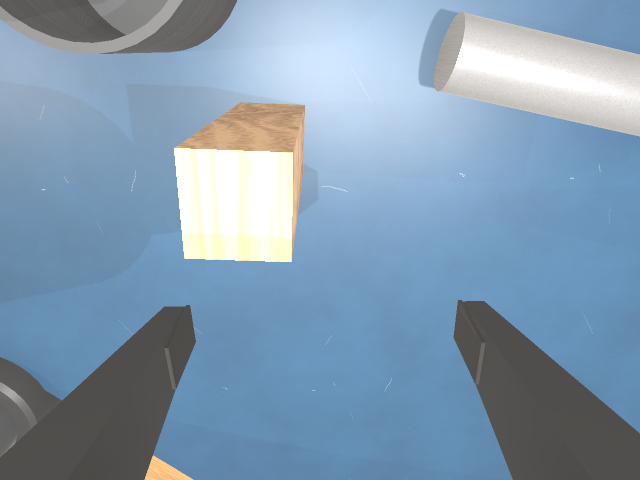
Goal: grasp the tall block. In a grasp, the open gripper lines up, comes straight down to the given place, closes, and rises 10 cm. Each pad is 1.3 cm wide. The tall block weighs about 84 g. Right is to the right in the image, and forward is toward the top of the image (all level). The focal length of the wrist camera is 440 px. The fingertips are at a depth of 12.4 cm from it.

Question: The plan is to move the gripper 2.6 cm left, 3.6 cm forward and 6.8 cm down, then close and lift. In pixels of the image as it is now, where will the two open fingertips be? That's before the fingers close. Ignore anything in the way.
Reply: [161, 146] and [350, 142]

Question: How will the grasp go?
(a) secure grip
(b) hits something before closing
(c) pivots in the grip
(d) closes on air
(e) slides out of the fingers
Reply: a

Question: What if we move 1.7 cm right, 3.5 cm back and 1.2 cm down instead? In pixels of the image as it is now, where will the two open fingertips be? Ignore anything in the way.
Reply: [263, 389] and [481, 386]

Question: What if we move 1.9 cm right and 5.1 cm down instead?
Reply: [276, 249] and [466, 245]
